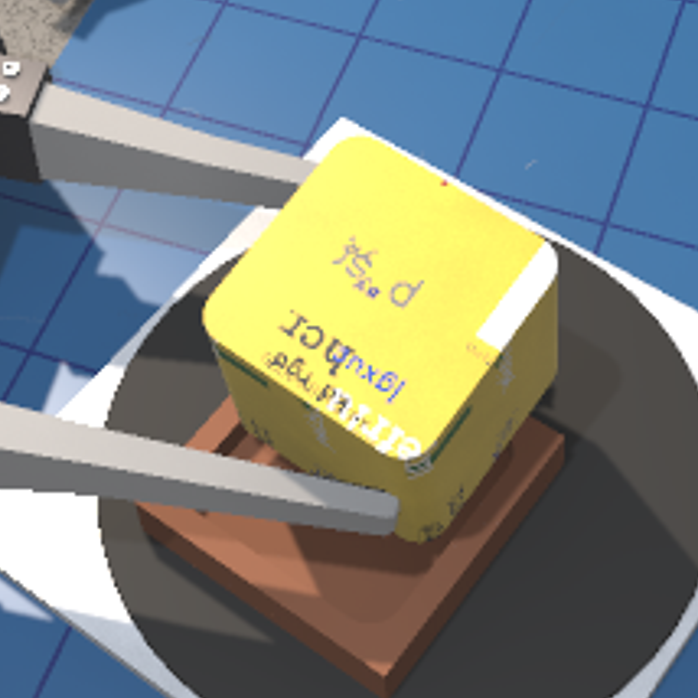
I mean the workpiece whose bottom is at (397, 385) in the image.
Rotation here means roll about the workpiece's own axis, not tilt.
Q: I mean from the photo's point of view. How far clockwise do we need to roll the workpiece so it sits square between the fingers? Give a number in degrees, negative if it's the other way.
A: -24

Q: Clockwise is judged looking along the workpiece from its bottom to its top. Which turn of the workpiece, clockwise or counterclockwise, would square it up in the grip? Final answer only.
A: Clockwise

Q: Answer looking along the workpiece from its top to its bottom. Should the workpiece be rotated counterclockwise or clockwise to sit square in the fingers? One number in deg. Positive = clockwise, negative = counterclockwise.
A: -24

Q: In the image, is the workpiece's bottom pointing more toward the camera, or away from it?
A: Away

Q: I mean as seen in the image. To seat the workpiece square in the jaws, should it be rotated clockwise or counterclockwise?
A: Counterclockwise
